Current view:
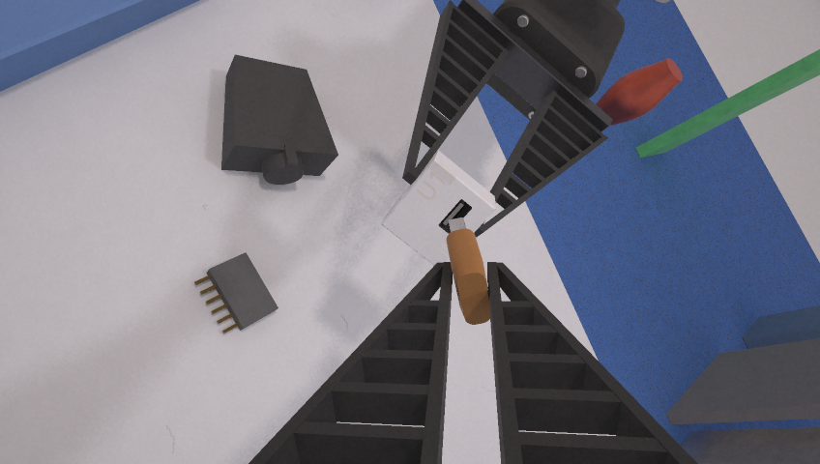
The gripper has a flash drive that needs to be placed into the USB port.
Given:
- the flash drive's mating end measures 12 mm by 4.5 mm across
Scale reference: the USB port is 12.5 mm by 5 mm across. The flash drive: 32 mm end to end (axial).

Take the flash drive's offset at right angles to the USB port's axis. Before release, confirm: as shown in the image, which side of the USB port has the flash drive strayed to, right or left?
Right
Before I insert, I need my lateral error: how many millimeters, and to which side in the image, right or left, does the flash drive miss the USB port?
2 mm, right
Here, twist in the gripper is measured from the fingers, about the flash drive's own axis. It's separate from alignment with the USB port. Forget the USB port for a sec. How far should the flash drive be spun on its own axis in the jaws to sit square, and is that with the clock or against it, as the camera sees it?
9 degrees with the clock
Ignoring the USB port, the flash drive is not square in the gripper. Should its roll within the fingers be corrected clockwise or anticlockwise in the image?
Clockwise
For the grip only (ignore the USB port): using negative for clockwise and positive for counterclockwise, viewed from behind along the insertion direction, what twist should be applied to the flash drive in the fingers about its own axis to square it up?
-9°
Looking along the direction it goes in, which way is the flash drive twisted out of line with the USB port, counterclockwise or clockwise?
It's twisted 50° counterclockwise out of line.
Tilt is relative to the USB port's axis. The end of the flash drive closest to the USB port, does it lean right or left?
It leans left.
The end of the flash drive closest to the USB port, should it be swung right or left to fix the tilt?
It should be swung right.
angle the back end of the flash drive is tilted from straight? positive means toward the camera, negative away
-8°
